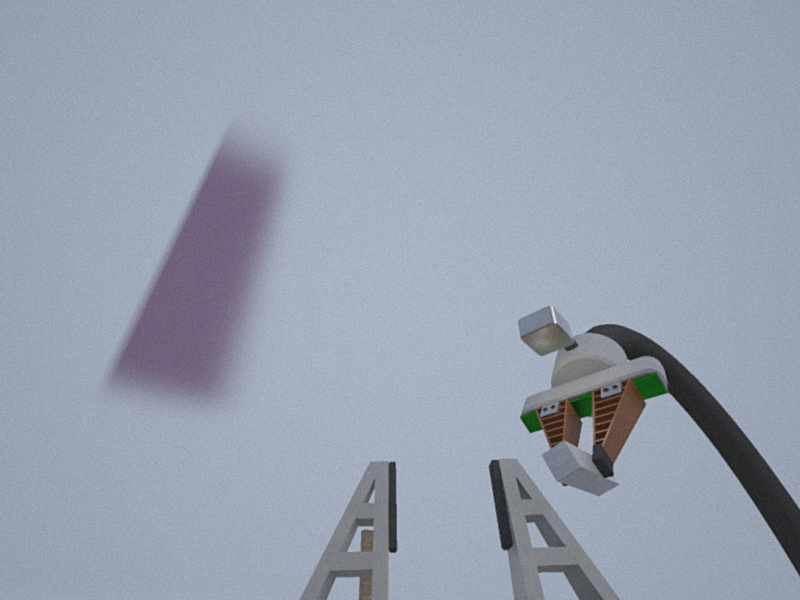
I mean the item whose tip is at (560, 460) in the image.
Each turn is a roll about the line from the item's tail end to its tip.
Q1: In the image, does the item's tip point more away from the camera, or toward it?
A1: toward
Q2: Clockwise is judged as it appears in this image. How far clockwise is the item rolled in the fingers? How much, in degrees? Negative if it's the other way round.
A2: -18
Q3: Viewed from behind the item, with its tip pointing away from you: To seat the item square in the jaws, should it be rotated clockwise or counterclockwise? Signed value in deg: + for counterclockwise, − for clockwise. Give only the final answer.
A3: 18
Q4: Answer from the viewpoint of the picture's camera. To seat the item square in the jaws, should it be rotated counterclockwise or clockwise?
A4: clockwise
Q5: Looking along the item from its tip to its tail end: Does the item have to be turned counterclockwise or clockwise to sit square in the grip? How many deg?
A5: clockwise, 18 degrees
